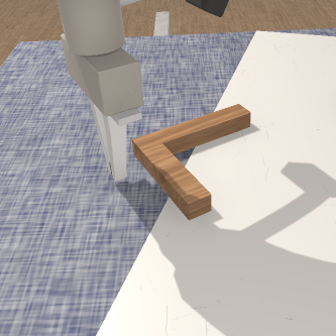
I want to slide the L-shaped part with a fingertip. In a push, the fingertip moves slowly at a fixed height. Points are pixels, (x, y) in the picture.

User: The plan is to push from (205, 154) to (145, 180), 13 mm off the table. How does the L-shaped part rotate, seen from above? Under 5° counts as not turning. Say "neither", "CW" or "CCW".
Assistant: CW
